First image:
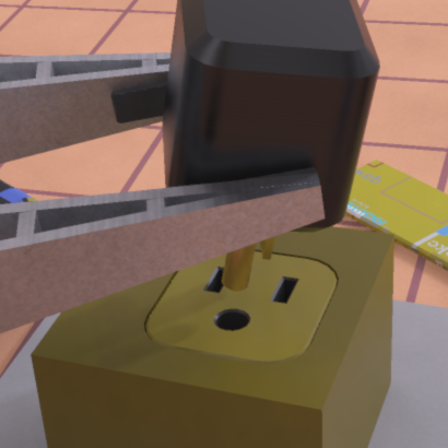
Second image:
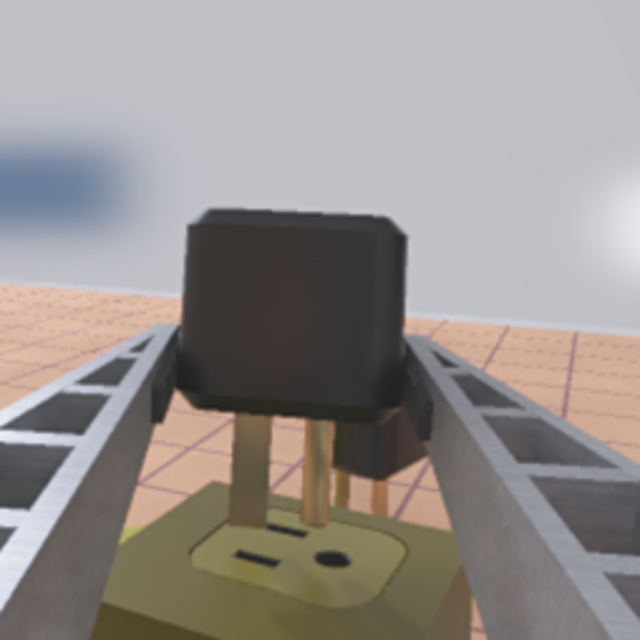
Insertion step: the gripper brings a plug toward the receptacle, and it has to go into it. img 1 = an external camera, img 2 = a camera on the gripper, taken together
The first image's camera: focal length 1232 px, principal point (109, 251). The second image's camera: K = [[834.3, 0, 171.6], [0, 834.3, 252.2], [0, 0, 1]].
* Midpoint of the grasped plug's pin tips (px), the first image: (232, 264)
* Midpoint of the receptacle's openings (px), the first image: (242, 300)
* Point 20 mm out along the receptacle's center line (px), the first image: (236, 206)
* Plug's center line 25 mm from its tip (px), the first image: (253, 146)
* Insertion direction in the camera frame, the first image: [0.11, 0.83, 0.55]
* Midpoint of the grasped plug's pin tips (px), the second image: (278, 521)
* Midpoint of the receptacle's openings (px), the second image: (299, 550)
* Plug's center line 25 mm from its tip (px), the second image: (287, 371)
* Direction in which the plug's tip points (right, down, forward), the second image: [-0.07, 0.99, -0.08]
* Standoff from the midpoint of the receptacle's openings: 5.5 mm
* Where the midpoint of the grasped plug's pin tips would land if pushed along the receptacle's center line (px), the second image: (278, 552)
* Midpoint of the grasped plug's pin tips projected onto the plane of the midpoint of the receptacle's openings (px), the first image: (234, 289)
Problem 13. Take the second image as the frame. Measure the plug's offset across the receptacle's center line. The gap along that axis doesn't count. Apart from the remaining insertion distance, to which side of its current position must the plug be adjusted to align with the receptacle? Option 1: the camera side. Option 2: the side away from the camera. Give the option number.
2
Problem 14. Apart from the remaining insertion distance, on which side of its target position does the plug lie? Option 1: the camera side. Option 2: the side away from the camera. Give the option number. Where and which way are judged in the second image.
1
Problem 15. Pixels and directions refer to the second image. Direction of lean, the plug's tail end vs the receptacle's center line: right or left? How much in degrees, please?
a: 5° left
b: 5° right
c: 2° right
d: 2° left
c
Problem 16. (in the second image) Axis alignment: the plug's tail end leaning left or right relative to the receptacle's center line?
Right
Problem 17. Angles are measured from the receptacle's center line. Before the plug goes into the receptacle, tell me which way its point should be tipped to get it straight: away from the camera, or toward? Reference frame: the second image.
Away
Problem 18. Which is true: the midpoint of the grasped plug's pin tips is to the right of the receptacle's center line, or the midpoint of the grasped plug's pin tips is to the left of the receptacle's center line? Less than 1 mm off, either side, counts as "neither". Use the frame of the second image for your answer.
Left
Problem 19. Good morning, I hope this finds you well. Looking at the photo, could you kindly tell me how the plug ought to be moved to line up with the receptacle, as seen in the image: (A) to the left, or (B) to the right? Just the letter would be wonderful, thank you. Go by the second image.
B
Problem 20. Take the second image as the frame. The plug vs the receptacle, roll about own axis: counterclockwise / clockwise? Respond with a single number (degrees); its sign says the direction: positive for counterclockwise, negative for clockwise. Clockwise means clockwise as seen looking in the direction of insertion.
23
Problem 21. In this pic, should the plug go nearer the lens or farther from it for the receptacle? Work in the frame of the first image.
Nearer
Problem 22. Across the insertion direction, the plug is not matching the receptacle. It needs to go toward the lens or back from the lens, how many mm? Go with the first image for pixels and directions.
Toward the lens, 3.5 mm.
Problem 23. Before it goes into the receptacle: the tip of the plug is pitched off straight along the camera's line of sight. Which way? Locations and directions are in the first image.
Away from the lens
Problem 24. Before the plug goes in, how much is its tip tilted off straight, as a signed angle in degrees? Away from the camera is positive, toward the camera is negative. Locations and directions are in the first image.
+2°
